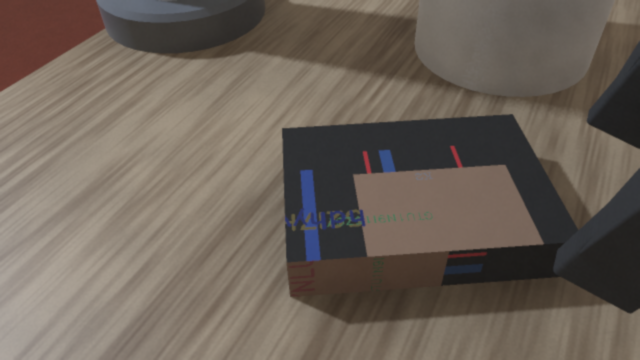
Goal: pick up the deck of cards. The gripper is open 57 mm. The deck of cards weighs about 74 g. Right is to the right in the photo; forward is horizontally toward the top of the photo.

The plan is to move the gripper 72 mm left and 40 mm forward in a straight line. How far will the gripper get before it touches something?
All the way
